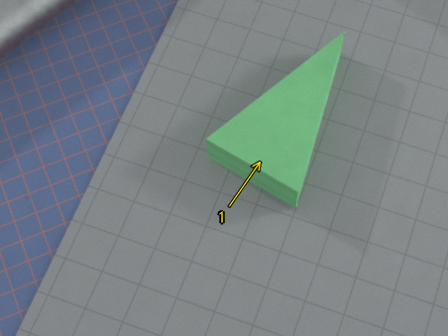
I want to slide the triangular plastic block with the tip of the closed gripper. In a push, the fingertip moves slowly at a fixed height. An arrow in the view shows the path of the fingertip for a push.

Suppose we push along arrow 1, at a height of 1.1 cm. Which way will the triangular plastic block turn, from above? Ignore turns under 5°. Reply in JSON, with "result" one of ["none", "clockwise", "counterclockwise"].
{"result": "none"}
